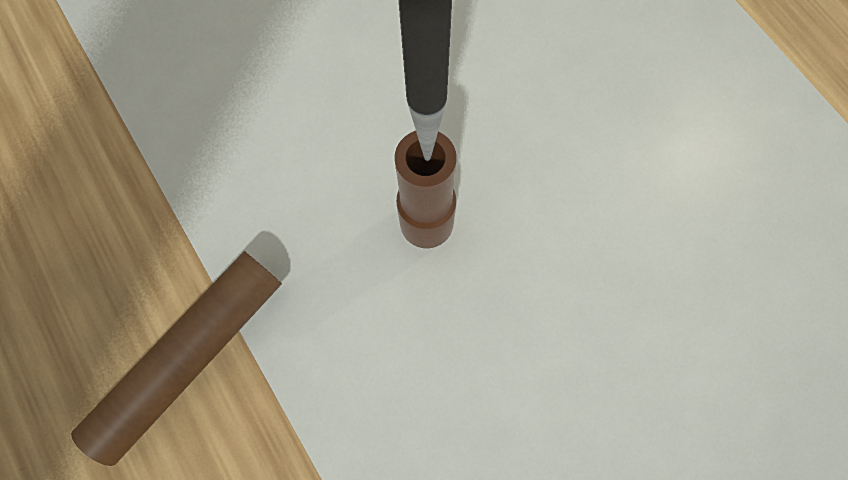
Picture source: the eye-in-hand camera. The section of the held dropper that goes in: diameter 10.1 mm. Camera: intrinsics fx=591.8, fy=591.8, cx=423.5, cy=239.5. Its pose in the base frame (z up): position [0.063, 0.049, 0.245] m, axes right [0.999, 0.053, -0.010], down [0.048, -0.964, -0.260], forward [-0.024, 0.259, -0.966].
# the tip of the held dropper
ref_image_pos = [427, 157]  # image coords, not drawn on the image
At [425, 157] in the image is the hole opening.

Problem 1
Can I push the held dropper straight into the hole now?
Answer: Yes. It's lined up and straight, so push it straight in.

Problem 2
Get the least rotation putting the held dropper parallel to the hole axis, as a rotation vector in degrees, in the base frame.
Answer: [0, 0, 0]

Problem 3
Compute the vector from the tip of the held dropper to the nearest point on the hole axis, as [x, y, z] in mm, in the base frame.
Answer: [-0.7, 0.6, 0.0]

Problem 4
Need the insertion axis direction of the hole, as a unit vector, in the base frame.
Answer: [0.00, 0.00, -1.00]

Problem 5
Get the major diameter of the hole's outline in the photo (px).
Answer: 40 px

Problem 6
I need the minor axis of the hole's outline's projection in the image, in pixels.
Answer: 37 px

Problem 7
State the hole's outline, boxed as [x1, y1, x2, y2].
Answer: [405, 139, 445, 176]

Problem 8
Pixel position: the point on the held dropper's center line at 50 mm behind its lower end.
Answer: [426, 71]

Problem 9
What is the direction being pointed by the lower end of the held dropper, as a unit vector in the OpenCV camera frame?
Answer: [0.01, 0.26, 0.96]

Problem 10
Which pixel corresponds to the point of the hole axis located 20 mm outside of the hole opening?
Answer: [424, 129]

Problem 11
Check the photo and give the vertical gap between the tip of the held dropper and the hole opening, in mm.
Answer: 1 mm

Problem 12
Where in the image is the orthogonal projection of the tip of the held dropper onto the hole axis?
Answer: [425, 155]

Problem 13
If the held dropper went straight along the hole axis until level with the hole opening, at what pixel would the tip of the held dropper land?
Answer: [427, 159]
